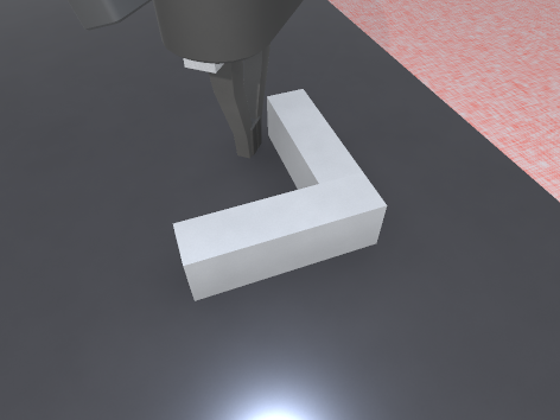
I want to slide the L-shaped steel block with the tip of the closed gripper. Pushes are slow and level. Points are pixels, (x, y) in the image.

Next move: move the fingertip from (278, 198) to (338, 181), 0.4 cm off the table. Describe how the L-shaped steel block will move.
It slides, and turns clockwise by about 25° (seen from above).
